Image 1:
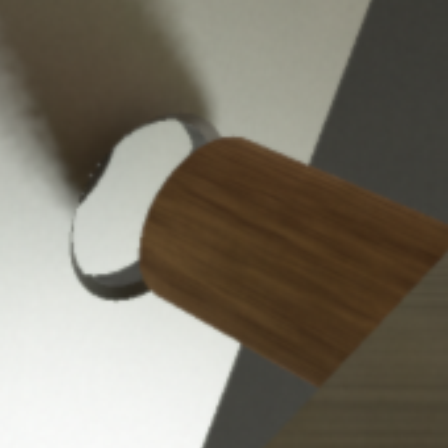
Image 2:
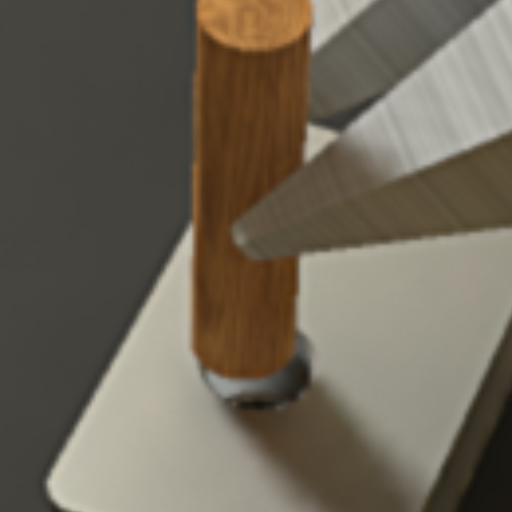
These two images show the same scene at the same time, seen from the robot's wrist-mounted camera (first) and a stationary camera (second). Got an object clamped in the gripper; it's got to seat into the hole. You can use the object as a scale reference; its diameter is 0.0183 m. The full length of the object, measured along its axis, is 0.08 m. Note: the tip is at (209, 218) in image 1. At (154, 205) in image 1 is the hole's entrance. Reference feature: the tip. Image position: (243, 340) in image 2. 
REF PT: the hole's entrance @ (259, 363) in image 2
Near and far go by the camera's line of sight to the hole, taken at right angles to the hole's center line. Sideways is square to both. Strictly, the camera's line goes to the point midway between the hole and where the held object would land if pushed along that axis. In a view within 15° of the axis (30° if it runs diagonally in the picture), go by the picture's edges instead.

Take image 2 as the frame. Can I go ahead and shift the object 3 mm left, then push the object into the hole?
No. That move goes the wrong way. Move the object 3 mm right. Then slide it straight in.

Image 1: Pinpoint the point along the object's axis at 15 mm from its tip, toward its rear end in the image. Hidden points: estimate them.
(308, 266)

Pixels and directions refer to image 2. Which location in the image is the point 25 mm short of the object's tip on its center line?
(246, 243)

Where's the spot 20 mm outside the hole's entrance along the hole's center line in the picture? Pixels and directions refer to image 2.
(260, 286)

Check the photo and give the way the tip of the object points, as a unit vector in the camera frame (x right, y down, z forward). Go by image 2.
[-0.01, 0.73, 0.68]

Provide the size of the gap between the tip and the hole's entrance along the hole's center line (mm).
6

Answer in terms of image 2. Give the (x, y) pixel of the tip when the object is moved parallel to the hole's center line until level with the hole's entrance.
(242, 361)

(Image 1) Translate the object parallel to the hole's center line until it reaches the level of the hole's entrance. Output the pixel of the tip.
(175, 201)
